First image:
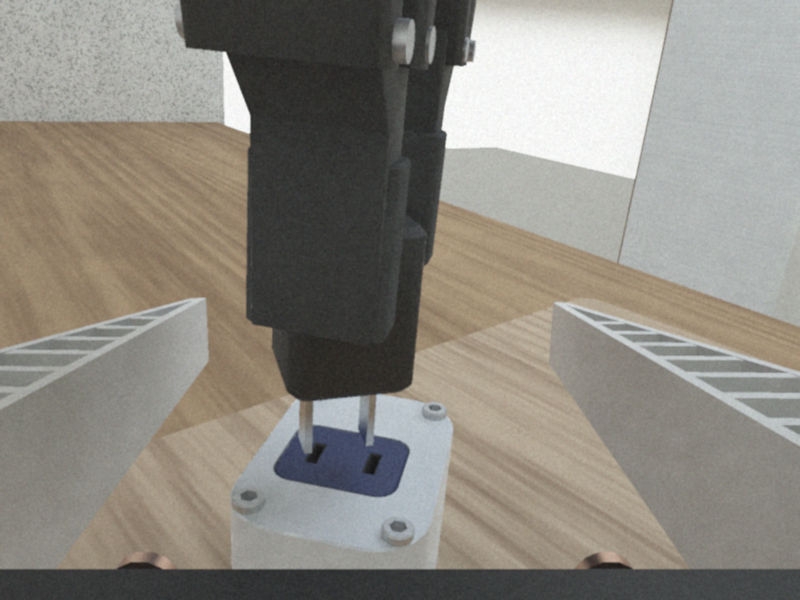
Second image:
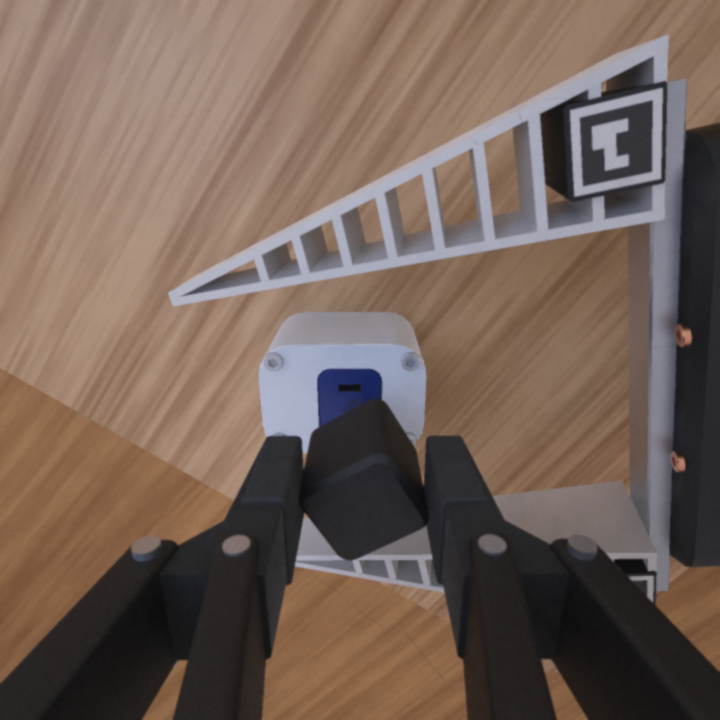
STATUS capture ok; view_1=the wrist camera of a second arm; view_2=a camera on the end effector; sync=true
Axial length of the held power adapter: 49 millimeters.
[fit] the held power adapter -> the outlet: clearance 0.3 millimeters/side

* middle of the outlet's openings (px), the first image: [343, 458]
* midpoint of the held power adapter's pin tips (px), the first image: [335, 442]
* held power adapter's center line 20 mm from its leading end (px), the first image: [339, 355]
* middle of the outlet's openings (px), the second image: [349, 405]
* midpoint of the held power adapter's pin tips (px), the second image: [363, 416]
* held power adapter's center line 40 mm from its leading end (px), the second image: [363, 491]
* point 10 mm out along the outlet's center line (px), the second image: [349, 419]
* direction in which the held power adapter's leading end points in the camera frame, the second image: [0.00, -0.37, 0.93]
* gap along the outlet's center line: 6.9 mm
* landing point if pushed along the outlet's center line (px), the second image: [363, 407]
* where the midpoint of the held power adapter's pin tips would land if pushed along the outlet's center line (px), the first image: [334, 470]
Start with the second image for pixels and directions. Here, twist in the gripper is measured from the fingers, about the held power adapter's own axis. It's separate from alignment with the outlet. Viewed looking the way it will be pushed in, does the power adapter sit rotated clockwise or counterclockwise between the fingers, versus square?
counterclockwise
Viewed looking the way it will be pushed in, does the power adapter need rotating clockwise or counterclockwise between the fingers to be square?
clockwise
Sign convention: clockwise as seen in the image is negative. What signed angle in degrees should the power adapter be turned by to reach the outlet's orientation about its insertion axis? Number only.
-30
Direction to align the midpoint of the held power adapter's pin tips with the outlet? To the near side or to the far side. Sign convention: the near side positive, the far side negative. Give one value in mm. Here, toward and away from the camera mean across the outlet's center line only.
0.6
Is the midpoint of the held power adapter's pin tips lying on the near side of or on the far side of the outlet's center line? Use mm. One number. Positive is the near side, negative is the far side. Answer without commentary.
-0.6
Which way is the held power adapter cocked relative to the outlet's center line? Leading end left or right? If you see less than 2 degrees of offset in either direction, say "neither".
neither
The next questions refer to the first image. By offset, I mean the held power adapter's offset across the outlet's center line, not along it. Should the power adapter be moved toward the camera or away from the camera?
away from the camera
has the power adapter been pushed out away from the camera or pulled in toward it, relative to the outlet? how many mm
pulled in toward the camera, 4.3 mm
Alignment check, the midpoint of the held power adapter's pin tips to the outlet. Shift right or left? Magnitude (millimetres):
right, 1.9 mm
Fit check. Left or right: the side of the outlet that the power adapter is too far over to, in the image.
Left
